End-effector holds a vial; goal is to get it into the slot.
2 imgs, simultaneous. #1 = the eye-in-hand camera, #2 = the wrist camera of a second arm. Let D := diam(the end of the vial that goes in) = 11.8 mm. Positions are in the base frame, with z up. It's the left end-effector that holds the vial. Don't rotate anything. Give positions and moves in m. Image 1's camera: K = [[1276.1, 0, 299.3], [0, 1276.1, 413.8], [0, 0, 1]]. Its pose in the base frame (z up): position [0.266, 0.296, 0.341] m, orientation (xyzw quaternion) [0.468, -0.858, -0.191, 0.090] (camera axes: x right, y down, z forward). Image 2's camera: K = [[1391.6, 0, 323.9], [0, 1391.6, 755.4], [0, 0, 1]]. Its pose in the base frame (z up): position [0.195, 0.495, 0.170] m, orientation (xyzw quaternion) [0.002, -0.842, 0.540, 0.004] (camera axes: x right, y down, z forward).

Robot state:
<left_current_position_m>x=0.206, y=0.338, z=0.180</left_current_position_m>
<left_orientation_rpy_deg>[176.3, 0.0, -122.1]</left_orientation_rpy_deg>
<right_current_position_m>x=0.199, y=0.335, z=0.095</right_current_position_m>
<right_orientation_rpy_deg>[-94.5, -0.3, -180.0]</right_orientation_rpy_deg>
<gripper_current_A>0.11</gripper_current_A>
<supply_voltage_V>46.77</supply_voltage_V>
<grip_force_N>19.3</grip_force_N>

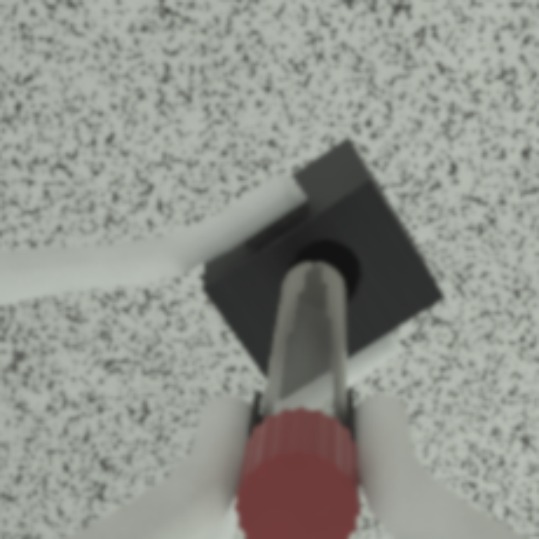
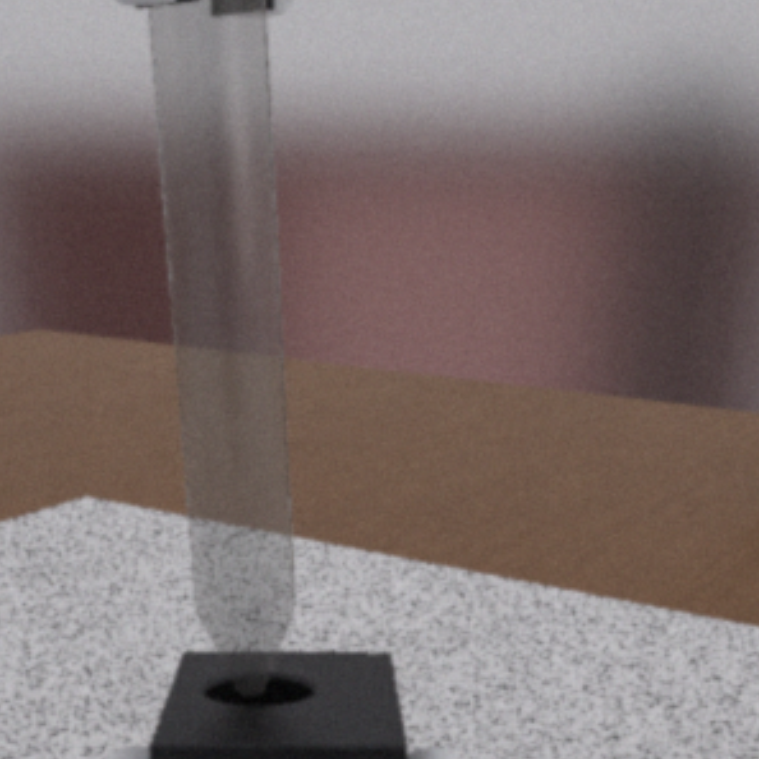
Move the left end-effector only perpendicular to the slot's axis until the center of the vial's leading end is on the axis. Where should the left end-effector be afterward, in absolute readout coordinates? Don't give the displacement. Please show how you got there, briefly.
Now at x=0.206, y=0.338, z=0.180
Move by x=-0.001, y=-0.002, z=0.000
x: 0.206 - 0.001 = 0.205
y: 0.338 - 0.002 = 0.336
z: 0.180 + 0.000 = 0.180
Answer: x=0.205, y=0.336, z=0.180
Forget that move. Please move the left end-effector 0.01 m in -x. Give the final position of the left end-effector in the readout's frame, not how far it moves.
x=0.196, y=0.338, z=0.180
